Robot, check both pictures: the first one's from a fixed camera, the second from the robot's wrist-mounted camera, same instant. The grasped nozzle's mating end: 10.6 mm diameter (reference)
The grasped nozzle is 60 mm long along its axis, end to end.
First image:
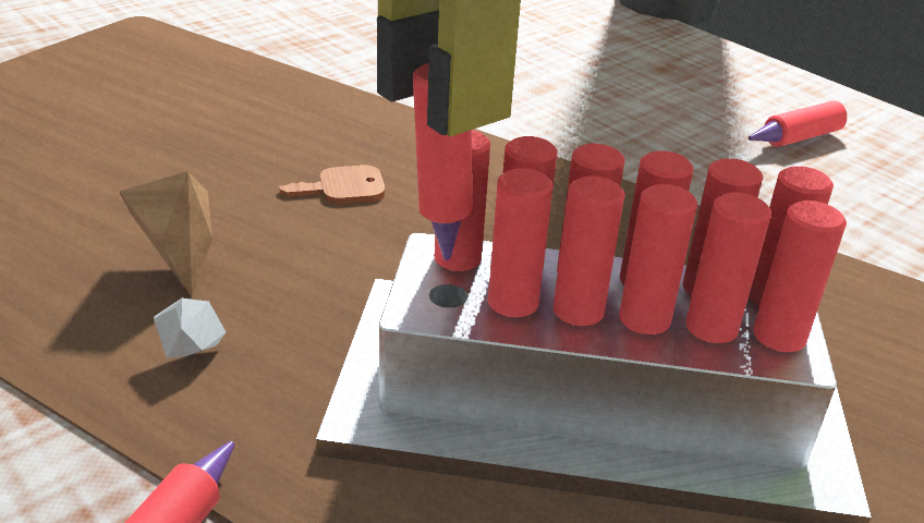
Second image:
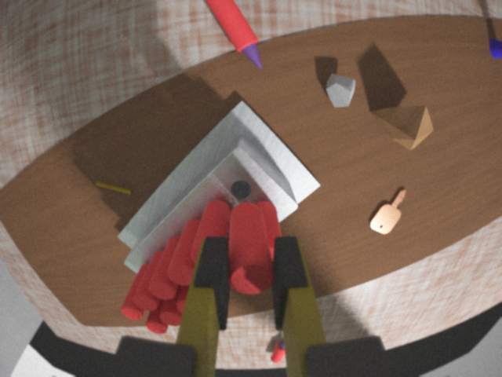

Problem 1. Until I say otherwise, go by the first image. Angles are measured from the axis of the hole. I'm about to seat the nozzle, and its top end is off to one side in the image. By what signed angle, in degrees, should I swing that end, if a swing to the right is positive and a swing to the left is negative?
4°
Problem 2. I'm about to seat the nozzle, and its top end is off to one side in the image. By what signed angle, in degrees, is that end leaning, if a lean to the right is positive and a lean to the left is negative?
-4°
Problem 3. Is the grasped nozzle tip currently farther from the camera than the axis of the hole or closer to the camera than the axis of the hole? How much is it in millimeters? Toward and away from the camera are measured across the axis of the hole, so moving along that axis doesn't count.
farther, 2.9 mm
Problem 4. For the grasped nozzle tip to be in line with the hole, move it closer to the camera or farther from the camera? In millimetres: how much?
closer, 2.9 mm
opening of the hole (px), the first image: [448, 295]
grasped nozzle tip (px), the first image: [447, 258]
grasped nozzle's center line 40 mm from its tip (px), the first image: [443, 139]
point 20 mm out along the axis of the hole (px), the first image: [451, 241]
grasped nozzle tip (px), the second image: [245, 201]
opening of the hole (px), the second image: [240, 189]
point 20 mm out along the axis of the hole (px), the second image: [239, 206]
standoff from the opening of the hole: 12.1 mm
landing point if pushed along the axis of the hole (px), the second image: [245, 191]
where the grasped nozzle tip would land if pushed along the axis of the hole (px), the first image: [445, 290]
